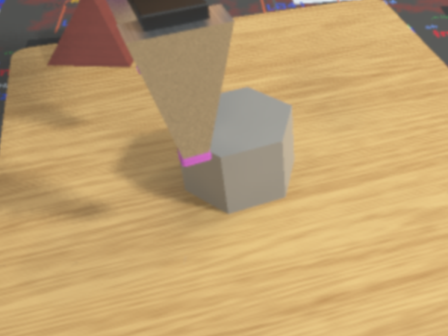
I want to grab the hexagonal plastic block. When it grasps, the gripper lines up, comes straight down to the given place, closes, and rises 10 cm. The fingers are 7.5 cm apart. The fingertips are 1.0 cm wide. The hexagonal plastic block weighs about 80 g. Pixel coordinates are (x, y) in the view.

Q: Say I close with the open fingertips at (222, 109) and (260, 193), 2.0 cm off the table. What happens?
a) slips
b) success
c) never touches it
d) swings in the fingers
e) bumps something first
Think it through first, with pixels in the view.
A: Way in: clear.
The fingers overlap it by 1.6 cm from their tips.
Width at the pads: 5.3 cm
Once gripped, the pads press on it head-on.
Weight: about 80 g
Center of mass: (238, 148), 0.2 cm horizontally from the middle of where it's gripped
The pads can hold that.
Answer: b
